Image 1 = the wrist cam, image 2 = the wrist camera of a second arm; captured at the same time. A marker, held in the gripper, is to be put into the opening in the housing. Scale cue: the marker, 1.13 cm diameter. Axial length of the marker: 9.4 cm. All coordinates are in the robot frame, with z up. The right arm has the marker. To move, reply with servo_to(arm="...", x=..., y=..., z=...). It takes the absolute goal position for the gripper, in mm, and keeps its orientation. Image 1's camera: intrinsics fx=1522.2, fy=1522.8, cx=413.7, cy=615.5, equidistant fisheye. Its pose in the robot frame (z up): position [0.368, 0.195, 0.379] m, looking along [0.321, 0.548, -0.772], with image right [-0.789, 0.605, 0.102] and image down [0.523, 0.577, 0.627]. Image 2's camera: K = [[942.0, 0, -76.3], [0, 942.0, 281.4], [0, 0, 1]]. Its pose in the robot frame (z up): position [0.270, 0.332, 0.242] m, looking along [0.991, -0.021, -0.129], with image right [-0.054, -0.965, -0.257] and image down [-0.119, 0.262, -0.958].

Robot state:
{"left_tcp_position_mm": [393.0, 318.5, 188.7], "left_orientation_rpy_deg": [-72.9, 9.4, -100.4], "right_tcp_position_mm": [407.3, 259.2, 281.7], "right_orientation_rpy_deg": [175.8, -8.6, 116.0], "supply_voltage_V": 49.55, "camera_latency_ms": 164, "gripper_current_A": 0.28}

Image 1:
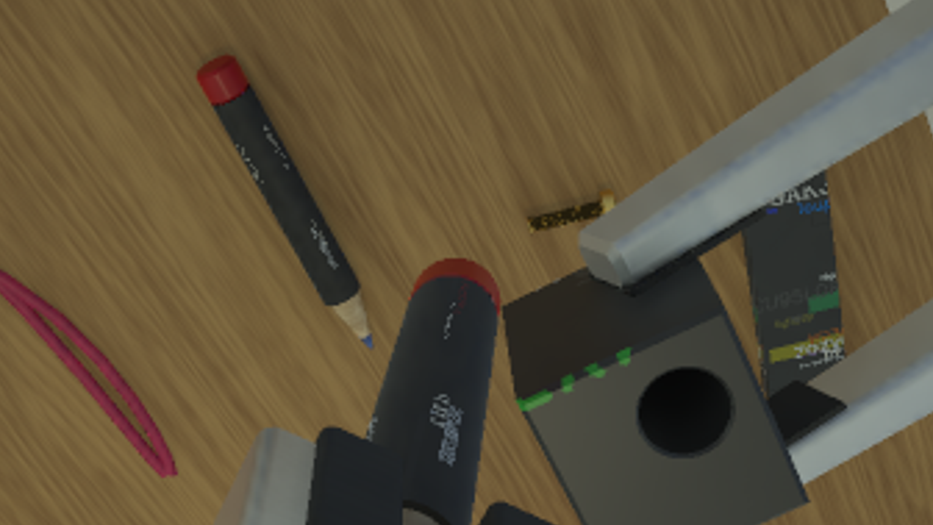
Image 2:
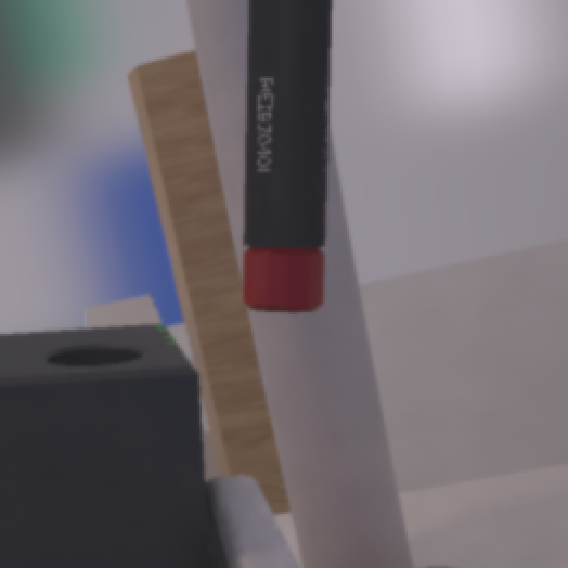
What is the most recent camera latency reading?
164 ms
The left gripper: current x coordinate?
393.0
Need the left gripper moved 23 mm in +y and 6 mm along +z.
servo_to(arm="left", x=393.0, y=341.5, z=194.7)
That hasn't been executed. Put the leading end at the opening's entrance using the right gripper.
servo_to(arm="right", x=392.8, y=290.5, z=286.3)
